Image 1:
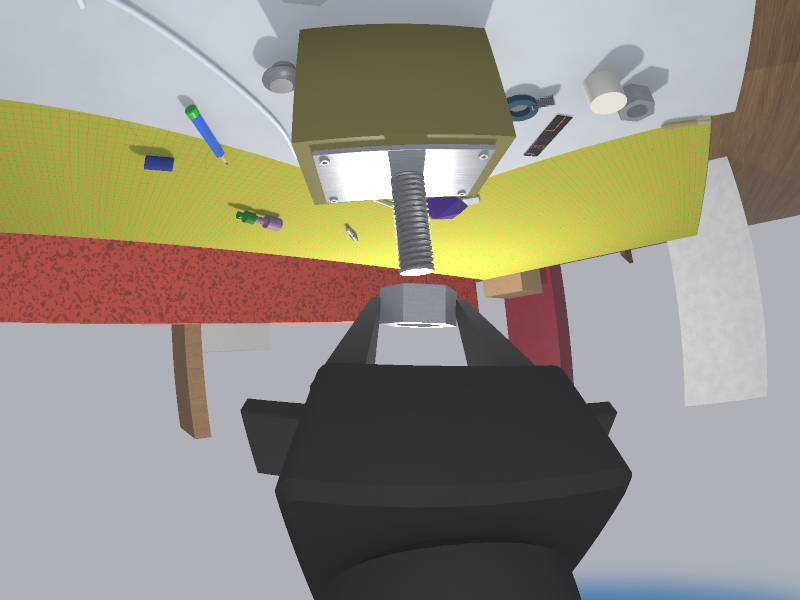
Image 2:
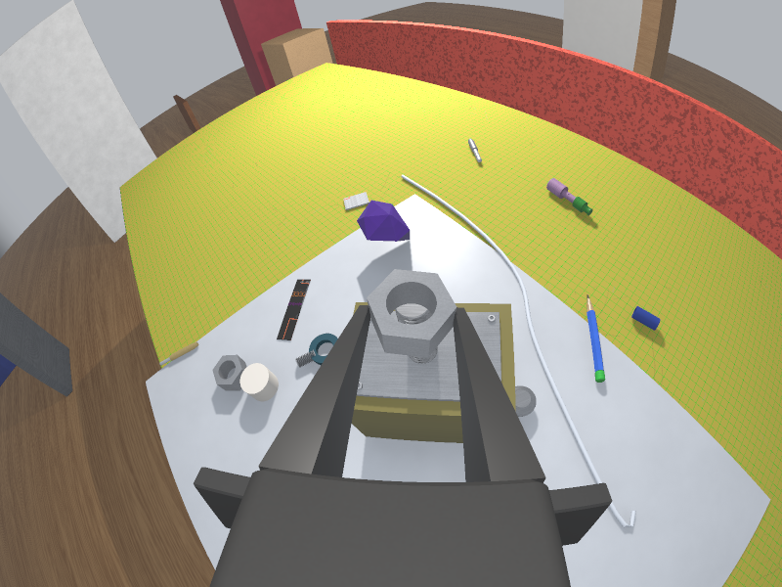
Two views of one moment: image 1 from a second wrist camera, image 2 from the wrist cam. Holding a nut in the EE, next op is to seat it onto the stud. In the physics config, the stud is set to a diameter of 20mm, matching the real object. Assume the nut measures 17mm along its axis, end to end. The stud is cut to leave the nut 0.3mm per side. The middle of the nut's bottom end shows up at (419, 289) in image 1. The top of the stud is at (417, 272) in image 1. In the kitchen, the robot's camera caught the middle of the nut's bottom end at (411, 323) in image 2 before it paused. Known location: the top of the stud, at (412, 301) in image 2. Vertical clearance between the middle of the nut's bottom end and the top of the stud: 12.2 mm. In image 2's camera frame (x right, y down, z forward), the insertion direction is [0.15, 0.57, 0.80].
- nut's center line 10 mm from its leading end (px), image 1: (418, 310)
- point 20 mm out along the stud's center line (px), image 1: (420, 309)
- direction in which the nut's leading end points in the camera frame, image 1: [0.03, -0.99, 0.14]
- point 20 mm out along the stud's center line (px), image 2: (407, 277)
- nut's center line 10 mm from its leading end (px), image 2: (411, 311)
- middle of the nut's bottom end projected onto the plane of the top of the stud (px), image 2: (414, 336)
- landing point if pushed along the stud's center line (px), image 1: (416, 264)
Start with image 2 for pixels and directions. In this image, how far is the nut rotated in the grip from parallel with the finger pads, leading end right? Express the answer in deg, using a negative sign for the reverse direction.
0
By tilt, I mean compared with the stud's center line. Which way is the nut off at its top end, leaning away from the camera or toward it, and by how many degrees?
Toward the camera, 2°
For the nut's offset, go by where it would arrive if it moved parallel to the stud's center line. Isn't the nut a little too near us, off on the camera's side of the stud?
Yes
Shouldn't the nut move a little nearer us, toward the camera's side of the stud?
No
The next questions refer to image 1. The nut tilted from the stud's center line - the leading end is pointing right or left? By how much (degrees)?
7 deg right
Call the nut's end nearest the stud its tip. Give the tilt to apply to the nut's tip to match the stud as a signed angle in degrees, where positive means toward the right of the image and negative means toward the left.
-7°
